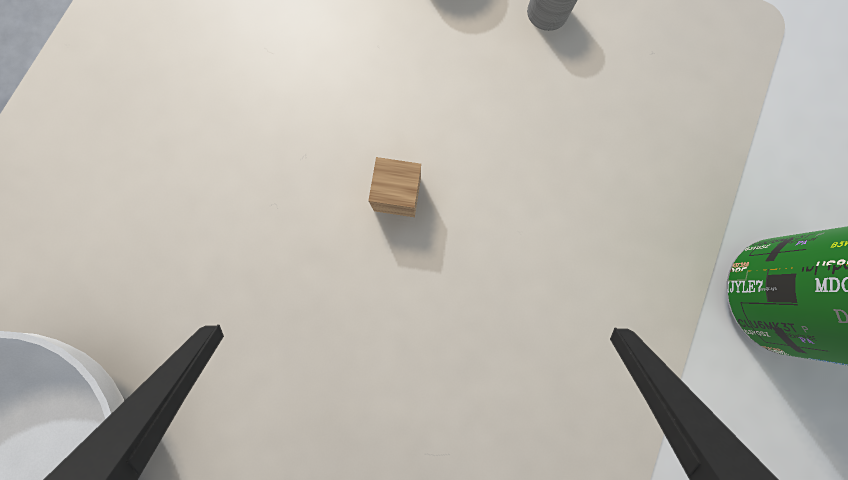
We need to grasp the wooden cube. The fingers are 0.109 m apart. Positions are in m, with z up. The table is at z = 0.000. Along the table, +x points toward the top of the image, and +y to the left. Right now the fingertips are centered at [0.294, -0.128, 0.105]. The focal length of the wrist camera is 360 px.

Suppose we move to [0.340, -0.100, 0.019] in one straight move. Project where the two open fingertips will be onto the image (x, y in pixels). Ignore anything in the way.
[263, 225] and [467, 227]

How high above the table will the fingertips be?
0.019 m

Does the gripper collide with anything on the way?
No

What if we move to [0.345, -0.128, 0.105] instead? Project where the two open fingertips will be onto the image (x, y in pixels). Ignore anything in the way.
[235, 155] and [599, 160]

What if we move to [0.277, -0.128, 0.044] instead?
[293, 356] and [541, 357]

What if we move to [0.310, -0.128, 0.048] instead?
[295, 279] and [540, 281]

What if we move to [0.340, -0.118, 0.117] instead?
[175, 156] and [585, 162]

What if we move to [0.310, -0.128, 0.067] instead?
[278, 279] and [557, 282]

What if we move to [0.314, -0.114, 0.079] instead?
[226, 265] and [531, 268]

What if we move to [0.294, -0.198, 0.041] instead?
[451, 315] and [687, 317]

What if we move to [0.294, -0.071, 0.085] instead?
[80, 324] and [411, 326]
